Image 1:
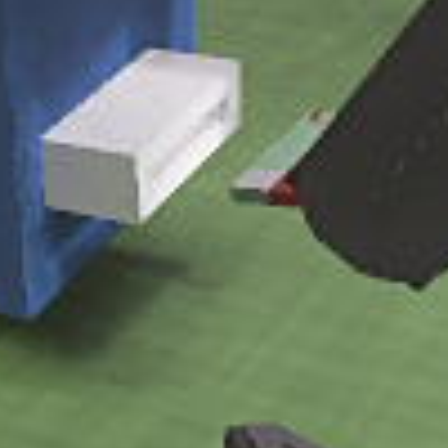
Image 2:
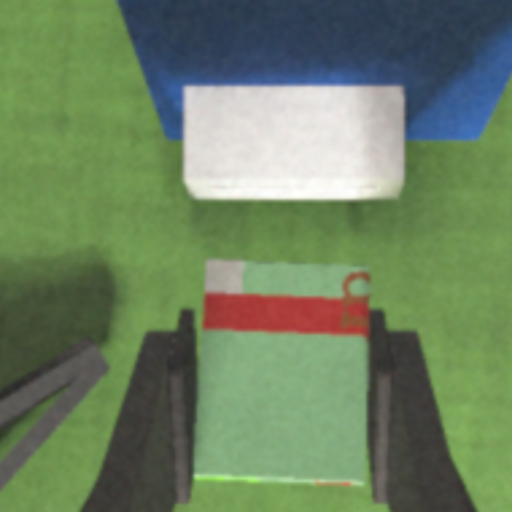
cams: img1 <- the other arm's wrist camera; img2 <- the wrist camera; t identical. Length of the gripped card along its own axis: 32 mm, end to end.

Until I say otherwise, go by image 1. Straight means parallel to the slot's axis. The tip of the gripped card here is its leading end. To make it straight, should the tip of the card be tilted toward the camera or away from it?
The tip should be tilted 5° toward the camera.
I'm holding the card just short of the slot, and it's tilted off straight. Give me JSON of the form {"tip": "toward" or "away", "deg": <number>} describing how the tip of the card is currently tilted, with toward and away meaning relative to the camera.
{"tip": "away", "deg": 5}
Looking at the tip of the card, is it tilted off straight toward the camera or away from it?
Away
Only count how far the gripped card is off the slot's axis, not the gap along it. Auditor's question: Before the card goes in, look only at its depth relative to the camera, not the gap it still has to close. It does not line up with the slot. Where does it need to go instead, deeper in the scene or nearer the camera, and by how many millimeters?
Deeper in the scene, 0.8 mm
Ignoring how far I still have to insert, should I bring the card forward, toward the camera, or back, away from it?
I should bring it back.
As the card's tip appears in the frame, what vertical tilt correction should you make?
Tip tilted up
